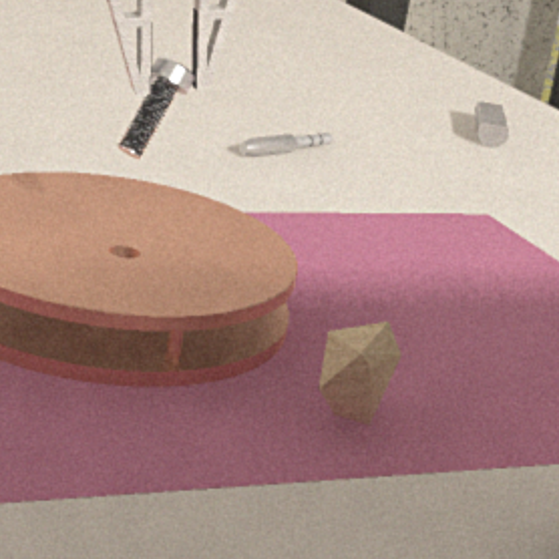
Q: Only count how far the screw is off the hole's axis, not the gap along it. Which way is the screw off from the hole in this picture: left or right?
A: left

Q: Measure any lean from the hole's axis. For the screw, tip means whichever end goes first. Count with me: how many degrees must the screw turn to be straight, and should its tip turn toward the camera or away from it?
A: 26 degrees, away from the camera.

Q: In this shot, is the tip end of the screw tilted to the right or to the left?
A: It's tilted to the left.

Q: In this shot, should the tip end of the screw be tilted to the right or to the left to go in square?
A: It should be tilted to the right.
